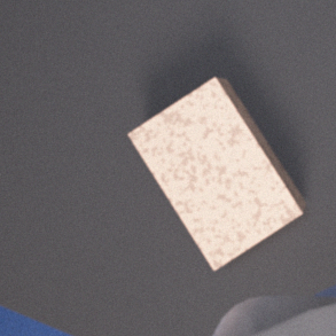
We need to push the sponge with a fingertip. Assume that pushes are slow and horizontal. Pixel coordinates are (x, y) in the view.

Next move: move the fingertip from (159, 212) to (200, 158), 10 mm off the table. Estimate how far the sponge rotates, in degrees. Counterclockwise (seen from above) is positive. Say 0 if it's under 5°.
-25
